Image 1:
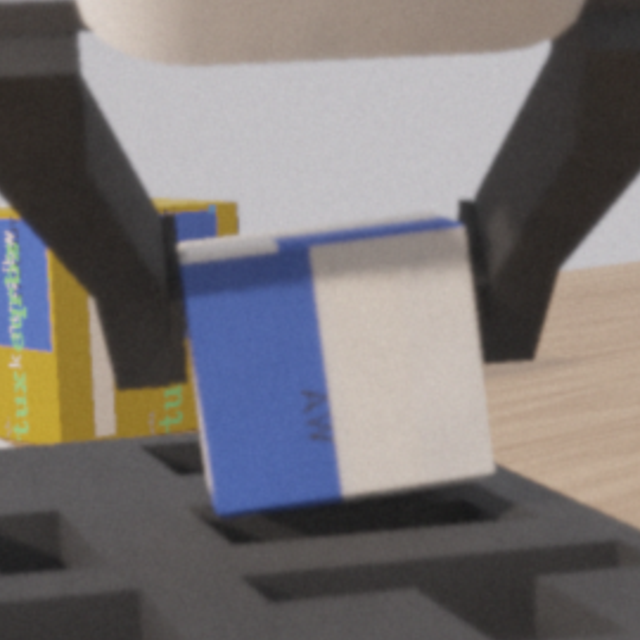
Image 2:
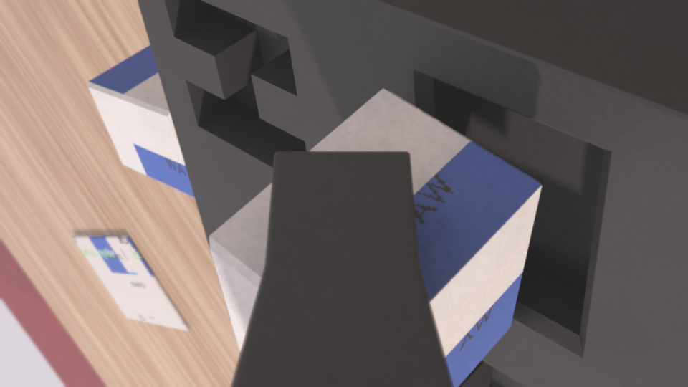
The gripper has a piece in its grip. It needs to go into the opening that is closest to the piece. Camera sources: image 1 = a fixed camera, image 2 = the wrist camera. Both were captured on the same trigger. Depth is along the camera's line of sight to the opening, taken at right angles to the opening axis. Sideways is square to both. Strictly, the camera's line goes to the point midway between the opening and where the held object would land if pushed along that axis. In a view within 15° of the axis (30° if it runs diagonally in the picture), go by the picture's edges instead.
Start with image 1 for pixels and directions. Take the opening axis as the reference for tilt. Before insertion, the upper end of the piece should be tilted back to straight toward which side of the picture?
Right
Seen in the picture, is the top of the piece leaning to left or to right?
left
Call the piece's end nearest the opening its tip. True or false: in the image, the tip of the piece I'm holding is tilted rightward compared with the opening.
True
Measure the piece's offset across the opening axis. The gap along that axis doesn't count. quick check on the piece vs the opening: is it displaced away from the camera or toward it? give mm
away from the camera, 6 mm
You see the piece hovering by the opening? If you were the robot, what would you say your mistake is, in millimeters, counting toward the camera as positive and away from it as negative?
-6 mm
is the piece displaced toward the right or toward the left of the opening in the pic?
toward the left
